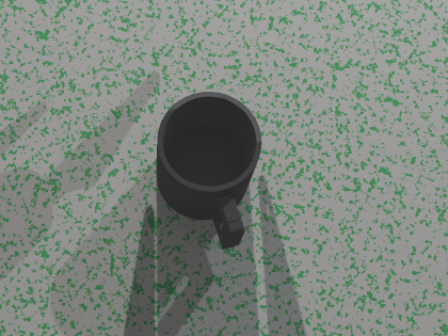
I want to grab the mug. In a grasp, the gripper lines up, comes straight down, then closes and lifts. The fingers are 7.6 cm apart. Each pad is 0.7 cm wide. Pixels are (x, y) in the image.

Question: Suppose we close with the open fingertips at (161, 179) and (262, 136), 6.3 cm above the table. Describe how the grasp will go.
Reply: It's held firmly, and lifts cleanly.
